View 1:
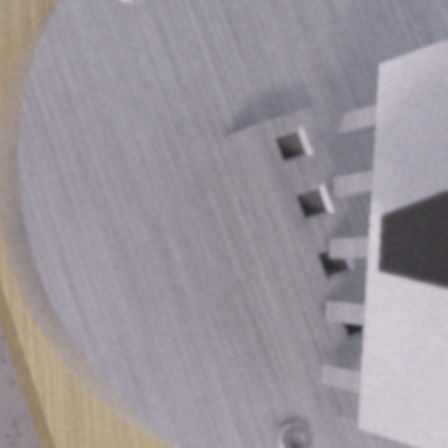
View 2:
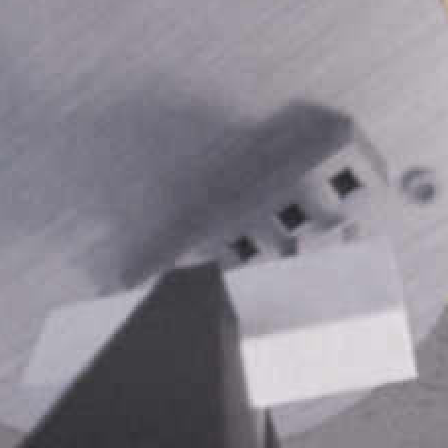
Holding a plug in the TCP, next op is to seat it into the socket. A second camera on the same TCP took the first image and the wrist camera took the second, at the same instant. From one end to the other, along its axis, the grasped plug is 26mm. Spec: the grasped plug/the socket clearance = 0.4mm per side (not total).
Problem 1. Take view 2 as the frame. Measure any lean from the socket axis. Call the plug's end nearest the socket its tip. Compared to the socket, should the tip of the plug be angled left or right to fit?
Right.

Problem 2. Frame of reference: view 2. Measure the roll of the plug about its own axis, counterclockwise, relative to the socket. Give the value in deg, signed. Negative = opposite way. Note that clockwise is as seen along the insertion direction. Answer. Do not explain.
-23

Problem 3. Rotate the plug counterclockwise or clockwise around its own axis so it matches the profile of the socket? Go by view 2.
counterclockwise

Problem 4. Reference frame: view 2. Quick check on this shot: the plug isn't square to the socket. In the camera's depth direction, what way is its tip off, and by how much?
Away from the camera, 2°

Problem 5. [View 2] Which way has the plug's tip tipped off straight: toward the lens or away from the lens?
Away from the lens, by 2°.

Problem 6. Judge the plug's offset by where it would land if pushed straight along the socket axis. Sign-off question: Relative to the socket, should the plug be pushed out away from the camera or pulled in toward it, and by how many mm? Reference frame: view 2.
In toward the camera, 0.9 mm
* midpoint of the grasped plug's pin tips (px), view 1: [338, 249]
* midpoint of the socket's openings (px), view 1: [336, 261]
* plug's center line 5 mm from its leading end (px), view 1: [367, 248]
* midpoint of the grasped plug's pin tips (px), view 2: [231, 259]
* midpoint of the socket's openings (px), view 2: [242, 252]
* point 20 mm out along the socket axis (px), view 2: [228, 342]
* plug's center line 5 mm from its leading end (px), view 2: [229, 279]
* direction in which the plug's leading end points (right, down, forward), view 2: [0.00, -0.58, 0.81]
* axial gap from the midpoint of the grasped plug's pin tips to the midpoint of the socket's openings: 0.9 mm
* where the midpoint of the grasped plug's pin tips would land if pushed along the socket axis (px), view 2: [231, 256]
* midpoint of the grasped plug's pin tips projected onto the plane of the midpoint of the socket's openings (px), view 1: [334, 249]

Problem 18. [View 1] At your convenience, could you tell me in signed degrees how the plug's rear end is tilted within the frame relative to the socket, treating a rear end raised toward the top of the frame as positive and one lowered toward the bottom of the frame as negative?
-2°

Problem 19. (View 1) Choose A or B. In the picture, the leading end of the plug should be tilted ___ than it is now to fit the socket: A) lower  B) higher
A
